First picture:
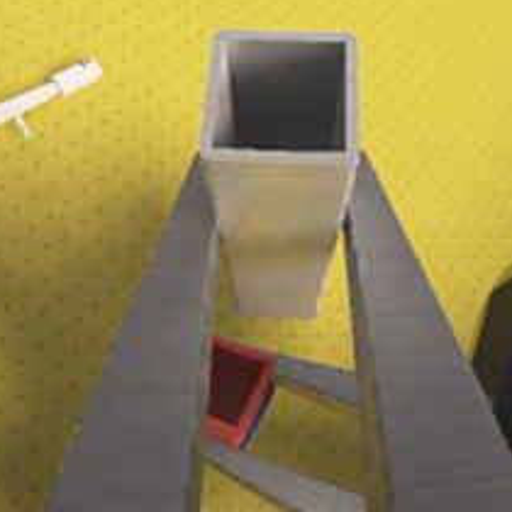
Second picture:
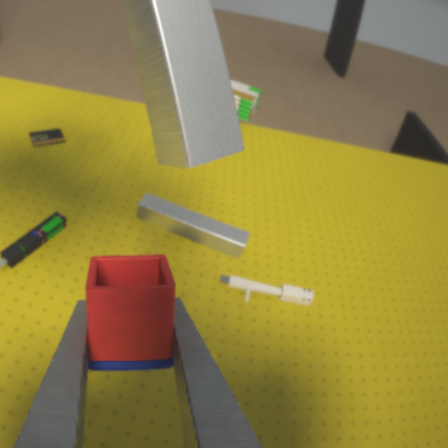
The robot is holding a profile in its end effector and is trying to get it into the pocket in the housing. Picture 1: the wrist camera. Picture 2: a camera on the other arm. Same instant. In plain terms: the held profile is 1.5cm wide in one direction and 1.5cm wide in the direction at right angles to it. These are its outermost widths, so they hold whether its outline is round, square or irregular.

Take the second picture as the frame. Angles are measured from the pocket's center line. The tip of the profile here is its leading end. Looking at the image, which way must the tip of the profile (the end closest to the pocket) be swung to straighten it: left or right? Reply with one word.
left
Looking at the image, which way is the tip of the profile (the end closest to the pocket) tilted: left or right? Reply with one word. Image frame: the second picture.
right
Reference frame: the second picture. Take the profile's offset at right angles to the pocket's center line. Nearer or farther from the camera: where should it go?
farther
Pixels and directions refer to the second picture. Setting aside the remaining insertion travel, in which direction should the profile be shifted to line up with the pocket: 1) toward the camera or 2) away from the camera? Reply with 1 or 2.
2
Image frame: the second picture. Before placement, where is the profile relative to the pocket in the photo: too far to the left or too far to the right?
It's too far to the right.
